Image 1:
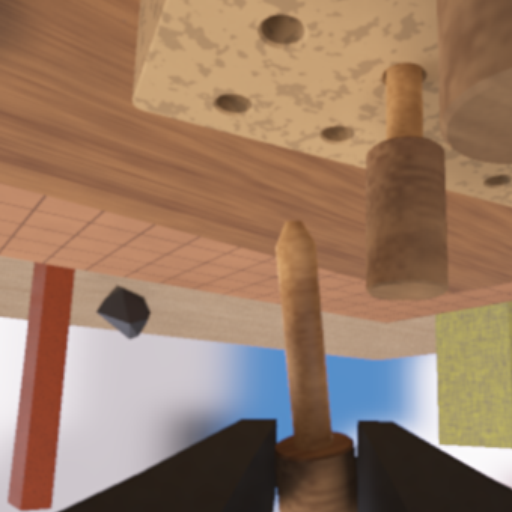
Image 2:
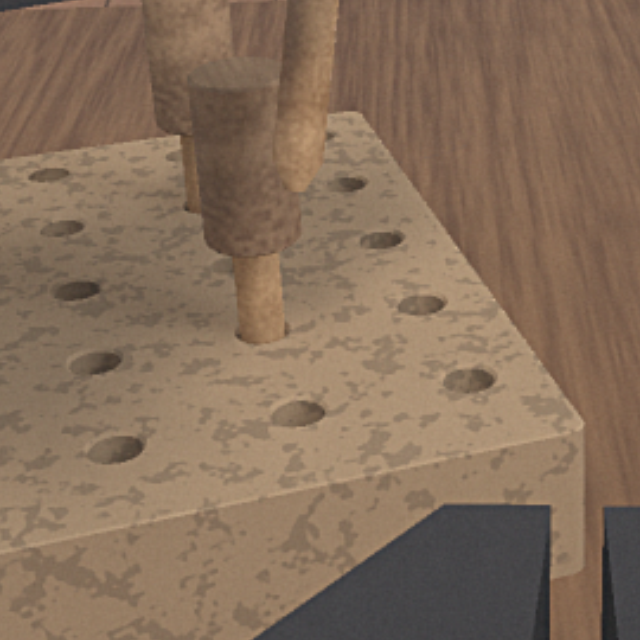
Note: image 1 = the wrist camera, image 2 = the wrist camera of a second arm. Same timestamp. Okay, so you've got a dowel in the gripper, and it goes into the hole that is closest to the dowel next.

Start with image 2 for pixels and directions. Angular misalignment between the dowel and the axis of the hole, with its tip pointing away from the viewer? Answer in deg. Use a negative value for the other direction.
-15.4

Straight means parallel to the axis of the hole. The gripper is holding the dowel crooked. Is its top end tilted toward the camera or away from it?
away

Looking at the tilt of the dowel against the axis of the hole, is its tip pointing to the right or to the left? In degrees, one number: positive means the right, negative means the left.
-10.1

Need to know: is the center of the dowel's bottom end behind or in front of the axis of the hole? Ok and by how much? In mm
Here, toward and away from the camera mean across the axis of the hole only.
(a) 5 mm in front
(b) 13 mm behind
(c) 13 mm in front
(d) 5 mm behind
d
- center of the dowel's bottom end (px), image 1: (293, 221)
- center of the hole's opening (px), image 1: (282, 32)
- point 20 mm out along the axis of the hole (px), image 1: (279, 133)
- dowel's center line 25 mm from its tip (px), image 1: (305, 357)
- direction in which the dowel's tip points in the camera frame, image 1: [-0.09, -0.99, -0.12]
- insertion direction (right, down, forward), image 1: [0.02, -0.98, 0.18]
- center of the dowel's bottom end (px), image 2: (294, 190)
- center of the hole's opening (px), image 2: (297, 411)
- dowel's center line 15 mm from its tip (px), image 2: (304, 88)
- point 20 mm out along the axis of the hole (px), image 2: (287, 294)
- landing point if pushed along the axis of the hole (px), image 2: (311, 392)
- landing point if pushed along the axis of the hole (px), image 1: (297, 50)
